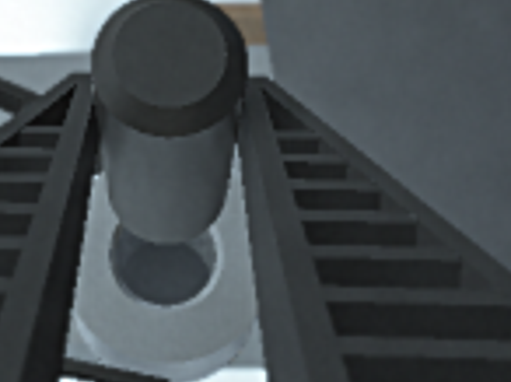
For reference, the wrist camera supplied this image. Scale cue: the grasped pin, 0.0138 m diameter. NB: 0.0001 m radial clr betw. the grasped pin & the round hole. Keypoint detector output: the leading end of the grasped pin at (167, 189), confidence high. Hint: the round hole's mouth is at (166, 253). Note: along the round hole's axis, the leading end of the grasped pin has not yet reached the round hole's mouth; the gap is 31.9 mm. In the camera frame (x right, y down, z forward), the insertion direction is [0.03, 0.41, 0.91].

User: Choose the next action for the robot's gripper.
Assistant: It's lined up and straight, so slide it straight in.
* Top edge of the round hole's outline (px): (165, 204)
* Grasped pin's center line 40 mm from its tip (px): (169, 60)
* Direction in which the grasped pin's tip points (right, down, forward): [0.03, 0.41, 0.91]
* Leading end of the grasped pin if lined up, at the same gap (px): (167, 189)
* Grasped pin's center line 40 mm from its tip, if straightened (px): (169, 60)
